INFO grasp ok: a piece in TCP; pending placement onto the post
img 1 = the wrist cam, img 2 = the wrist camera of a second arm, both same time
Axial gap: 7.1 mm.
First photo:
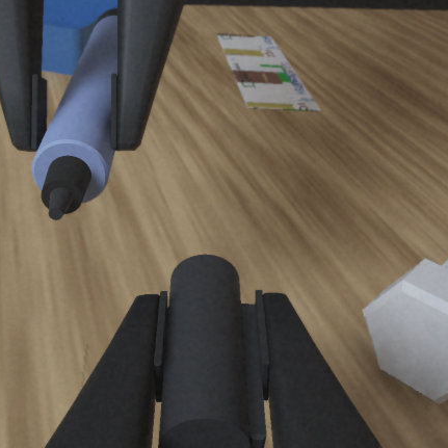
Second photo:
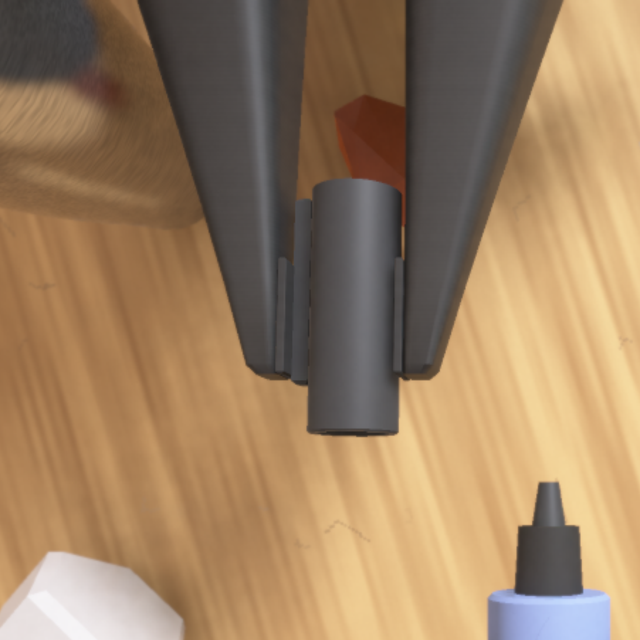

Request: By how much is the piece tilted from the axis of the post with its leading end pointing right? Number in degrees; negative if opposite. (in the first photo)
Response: 0.0

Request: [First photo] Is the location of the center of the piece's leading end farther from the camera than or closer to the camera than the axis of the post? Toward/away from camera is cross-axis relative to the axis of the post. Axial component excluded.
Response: Farther

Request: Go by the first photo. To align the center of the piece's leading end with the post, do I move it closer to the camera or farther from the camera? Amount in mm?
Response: Closer, 4.9 mm

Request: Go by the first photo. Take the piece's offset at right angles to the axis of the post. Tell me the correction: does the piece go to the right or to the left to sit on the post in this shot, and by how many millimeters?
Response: To the left, 29.8 millimeters

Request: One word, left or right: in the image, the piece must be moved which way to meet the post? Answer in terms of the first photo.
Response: left

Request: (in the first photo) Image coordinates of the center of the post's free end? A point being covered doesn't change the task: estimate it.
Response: [55, 214]

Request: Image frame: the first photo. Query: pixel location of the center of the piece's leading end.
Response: [205, 280]

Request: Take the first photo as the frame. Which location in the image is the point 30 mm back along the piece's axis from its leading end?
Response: [204, 416]

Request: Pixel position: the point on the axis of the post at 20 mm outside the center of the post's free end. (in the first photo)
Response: [30, 285]

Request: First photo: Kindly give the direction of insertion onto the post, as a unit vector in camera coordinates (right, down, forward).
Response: [-0.02, -0.47, 0.88]

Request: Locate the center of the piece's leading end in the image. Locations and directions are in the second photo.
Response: [353, 433]

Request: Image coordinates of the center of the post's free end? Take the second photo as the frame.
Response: [548, 481]

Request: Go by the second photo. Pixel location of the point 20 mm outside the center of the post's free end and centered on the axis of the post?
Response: [548, 332]

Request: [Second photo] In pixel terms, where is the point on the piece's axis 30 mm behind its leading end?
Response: [357, 230]

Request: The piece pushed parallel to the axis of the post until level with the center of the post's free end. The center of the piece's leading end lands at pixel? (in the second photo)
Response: [352, 482]

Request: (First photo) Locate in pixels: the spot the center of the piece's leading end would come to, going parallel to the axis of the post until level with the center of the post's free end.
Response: [205, 256]

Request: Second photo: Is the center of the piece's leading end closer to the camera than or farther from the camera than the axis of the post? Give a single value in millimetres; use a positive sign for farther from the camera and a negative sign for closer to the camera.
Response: 13.7

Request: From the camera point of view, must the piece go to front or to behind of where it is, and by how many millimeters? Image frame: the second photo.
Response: To front, 13.7 mm

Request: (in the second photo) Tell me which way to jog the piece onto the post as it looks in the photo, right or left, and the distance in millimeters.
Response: Right, 26.9 millimeters
